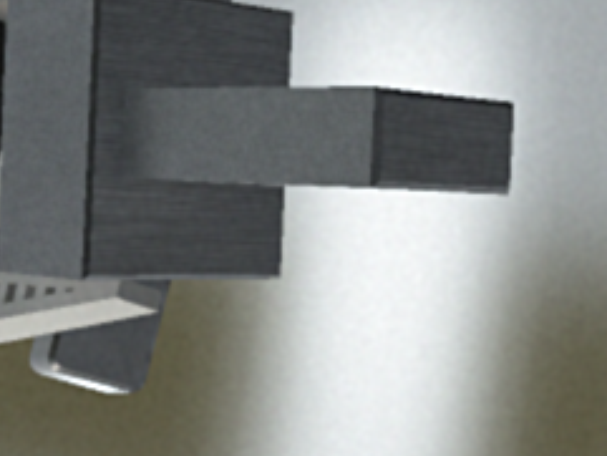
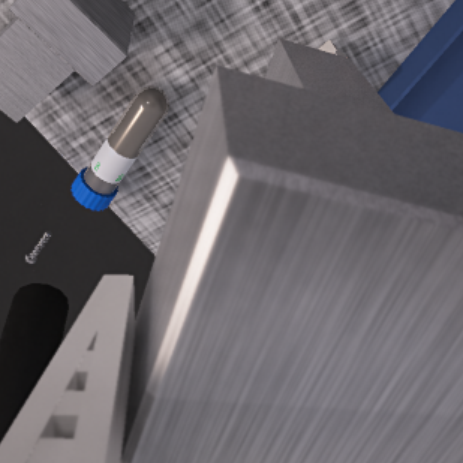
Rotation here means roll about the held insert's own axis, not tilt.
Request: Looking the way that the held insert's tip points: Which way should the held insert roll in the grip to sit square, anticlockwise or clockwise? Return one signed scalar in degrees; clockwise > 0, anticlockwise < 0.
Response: -15

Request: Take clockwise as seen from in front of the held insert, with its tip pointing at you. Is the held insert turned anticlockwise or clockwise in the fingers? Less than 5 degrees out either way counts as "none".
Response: anticlockwise

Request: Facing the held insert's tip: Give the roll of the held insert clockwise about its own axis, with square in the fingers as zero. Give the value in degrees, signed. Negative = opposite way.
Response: -15

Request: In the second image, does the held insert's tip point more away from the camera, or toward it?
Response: away
